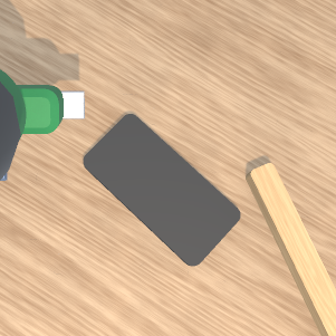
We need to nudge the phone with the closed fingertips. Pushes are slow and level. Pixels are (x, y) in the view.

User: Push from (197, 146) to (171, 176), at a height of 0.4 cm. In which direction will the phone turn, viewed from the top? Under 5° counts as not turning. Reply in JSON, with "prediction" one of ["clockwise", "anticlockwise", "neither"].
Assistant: {"prediction": "neither"}
